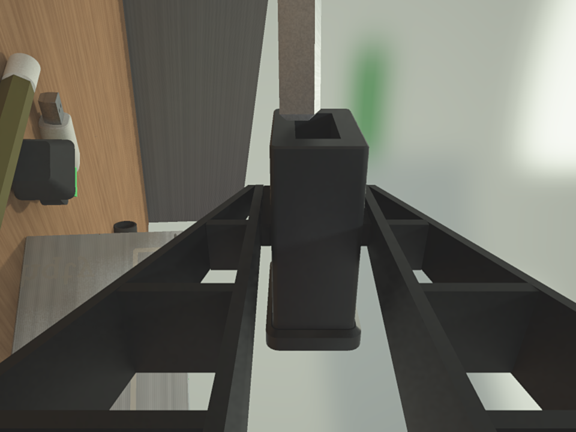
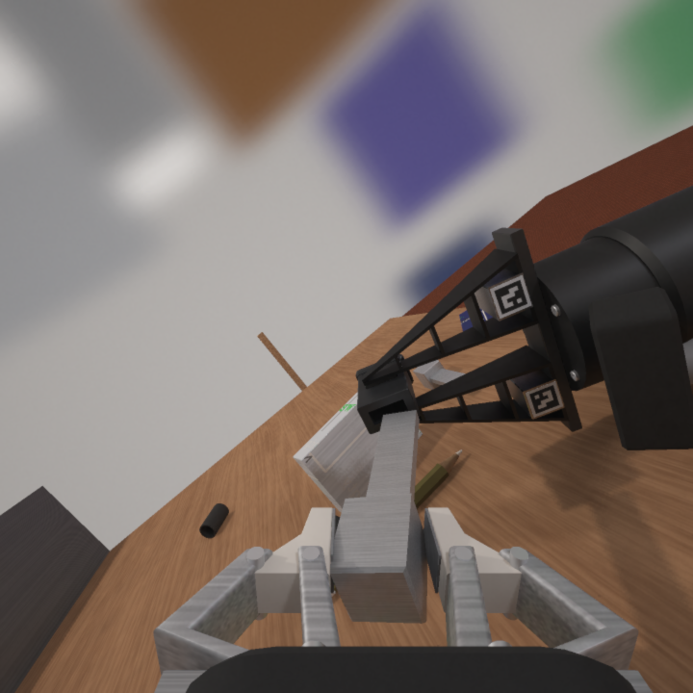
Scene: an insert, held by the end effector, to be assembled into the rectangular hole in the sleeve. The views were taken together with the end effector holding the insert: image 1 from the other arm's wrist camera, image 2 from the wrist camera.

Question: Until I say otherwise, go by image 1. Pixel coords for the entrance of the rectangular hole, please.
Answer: (315, 124)
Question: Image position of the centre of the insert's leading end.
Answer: (301, 117)
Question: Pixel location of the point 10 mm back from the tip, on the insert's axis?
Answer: (301, 58)
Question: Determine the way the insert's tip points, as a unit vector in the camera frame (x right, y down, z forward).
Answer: [0.01, 0.96, 0.28]
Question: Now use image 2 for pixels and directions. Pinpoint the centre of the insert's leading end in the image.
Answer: (401, 416)
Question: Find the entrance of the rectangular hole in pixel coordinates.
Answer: (388, 412)
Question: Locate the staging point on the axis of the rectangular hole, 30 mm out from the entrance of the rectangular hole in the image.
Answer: (392, 448)
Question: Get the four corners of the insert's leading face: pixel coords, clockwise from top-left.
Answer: (386, 415), (414, 410), (416, 417), (388, 421)
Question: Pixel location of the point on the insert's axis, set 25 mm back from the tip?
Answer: (396, 450)
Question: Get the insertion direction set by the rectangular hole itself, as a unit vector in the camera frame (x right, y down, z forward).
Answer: [0.05, -0.34, 0.94]
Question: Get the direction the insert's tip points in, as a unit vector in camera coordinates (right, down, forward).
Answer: [0.21, -0.41, 0.89]
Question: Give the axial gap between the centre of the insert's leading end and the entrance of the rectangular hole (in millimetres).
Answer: 2.7
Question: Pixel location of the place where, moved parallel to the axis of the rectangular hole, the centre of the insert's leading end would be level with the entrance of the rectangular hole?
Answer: (400, 413)
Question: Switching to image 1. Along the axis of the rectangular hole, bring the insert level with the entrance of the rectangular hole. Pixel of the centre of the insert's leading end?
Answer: (301, 132)
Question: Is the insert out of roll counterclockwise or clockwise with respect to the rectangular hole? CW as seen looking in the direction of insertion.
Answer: clockwise
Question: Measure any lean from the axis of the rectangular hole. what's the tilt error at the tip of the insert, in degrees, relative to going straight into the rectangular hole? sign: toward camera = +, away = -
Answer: +11°
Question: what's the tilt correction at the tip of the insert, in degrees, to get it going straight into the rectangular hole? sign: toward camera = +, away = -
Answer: -11°
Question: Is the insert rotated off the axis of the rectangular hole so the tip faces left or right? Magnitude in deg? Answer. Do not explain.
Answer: 1° right
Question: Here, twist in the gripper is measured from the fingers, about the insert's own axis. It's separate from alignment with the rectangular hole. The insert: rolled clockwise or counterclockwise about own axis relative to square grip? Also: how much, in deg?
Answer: 18° counterclockwise
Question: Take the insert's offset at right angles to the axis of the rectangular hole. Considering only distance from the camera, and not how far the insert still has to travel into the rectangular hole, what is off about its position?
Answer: It is too close to the camera
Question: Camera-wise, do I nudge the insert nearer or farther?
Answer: farther
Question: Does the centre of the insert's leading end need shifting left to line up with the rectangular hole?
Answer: no
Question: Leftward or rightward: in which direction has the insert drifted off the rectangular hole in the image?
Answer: Leftward
